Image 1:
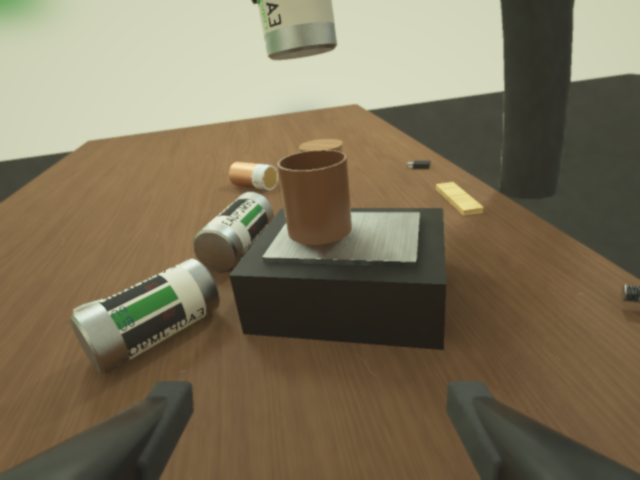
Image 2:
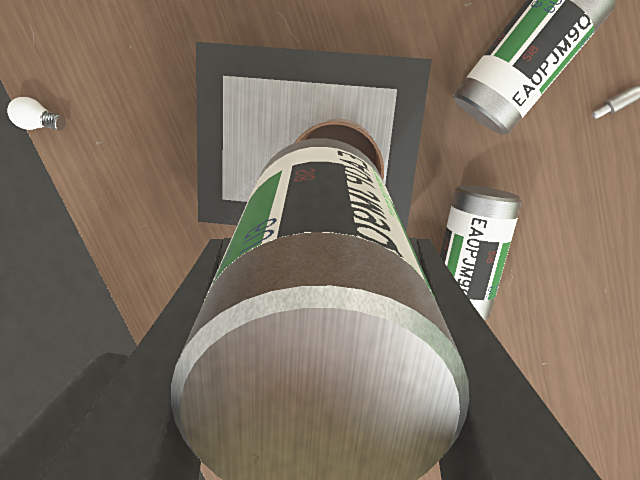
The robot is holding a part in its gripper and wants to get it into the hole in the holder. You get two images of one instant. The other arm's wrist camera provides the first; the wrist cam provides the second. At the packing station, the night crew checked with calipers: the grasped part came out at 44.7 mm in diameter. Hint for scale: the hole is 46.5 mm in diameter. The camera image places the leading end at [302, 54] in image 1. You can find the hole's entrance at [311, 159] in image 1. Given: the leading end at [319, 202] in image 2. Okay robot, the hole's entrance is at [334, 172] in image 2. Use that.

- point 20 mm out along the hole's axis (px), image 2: [332, 179]
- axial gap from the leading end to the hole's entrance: 68.4 mm
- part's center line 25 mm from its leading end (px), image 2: [319, 232]
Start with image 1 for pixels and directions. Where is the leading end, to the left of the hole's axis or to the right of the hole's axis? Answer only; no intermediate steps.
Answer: right
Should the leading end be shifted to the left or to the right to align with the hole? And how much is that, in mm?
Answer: 2.0 mm left
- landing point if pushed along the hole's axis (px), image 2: [330, 173]
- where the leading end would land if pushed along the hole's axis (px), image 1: [314, 159]
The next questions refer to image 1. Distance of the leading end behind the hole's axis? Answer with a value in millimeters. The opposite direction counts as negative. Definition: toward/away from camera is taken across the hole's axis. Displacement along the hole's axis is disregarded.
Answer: -0.2
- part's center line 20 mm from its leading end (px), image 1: [297, 19]
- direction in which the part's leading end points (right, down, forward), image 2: [0.00, -0.44, 0.90]
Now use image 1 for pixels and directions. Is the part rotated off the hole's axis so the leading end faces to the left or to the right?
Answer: right
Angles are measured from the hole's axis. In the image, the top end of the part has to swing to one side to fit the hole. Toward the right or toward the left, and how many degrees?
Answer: Toward the right, 2.6°
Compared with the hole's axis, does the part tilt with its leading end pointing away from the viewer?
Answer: no
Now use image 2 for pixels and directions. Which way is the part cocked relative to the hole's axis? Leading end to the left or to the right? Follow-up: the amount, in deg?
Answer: 4.3 degrees left
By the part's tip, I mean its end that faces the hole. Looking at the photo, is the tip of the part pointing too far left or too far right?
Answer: It's pointing too far left.
